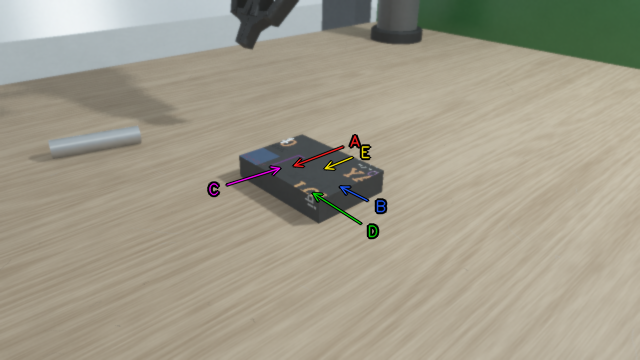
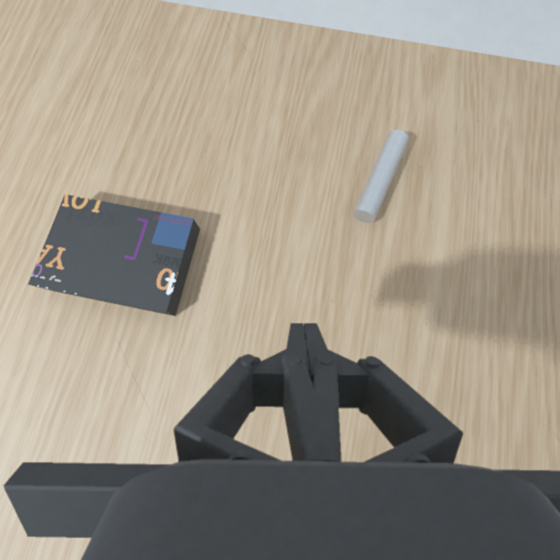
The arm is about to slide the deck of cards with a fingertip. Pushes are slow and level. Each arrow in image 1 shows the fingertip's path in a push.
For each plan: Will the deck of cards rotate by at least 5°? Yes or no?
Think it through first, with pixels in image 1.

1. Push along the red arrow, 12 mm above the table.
Center of mass: (309, 173)
Path: (342, 146) to (294, 165)
Looking along the push, its line passes 14 mm right of the center of mass.
Pushing on the right turns it counterclockwise.
Answer: Yes
